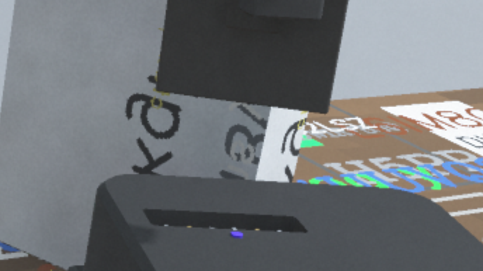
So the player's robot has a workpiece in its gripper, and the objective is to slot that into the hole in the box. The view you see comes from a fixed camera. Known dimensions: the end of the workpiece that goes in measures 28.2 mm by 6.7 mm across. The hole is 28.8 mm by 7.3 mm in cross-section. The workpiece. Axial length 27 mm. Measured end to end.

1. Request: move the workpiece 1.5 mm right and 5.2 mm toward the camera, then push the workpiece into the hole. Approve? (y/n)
No. That move goes the wrong way. Swing the workpiece's top 2.6° right and 3.9° toward the camera, pivoting on its bottom. Turn it 21.7° counterclockwise, as seen from its top. Move the workpiece 1.5 mm right and 5.2 mm away from the camera. Then slide it straight in.
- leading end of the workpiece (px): (241, 98)
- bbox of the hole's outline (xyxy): [141, 208, 309, 233]
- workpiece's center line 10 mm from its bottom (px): (250, 38)
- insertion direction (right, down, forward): [-0.11, 0.90, 0.42]
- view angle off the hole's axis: 68.7°
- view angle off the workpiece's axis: 77.4°
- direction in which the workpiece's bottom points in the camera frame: [-0.09, 0.93, 0.35]
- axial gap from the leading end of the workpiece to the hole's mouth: 23.8 mm
